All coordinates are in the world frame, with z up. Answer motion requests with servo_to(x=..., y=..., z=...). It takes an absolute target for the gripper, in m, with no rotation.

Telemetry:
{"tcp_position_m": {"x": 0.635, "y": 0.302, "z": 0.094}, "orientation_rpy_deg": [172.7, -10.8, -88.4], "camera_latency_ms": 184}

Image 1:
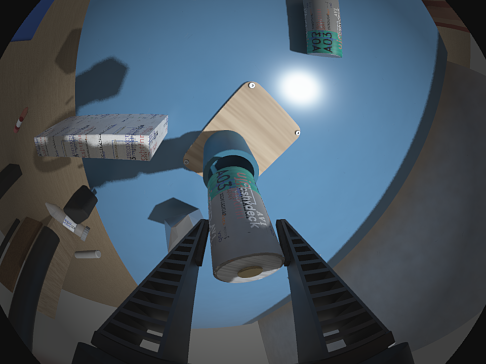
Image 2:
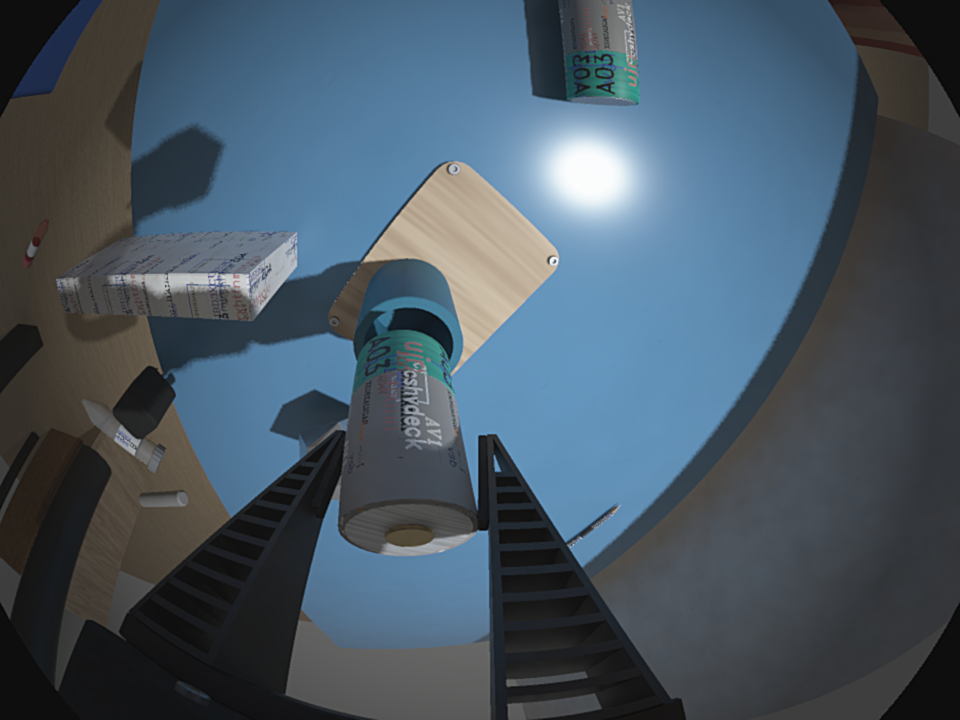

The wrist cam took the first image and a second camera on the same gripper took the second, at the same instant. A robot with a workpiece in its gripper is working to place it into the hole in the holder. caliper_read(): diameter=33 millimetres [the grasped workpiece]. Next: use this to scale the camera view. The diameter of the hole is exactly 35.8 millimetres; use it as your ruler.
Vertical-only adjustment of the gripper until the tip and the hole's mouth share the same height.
servo_to(x=0.635, y=0.302, z=0.079)
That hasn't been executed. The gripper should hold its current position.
servo_to(x=0.635, y=0.302, z=0.094)
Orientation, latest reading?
[172.7, -10.8, -88.4]
